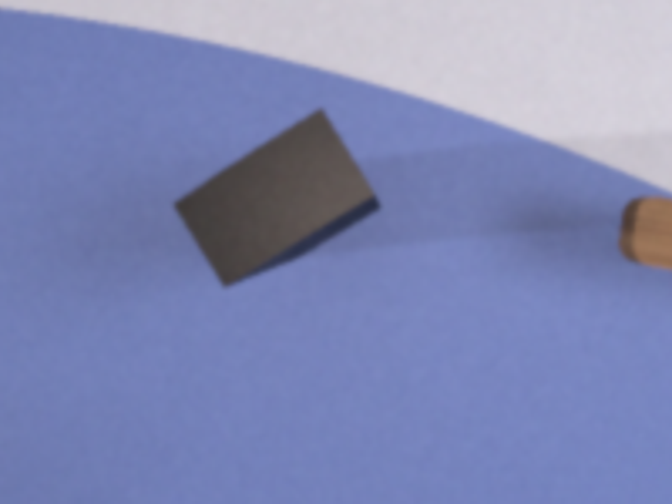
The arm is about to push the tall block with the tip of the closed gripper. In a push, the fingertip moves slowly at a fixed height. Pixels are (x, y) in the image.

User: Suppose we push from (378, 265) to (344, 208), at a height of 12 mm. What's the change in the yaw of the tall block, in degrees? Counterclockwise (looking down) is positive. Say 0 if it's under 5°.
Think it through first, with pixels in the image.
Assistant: In the image, it goes mostly up.
The center of mass is at (306, 205). Projected to the push's height, it's at (322, 208).
The push's line passes right of the center of mass.
Pushing up, right of the center of mass, turns it counterclockwise.
Answer: 20
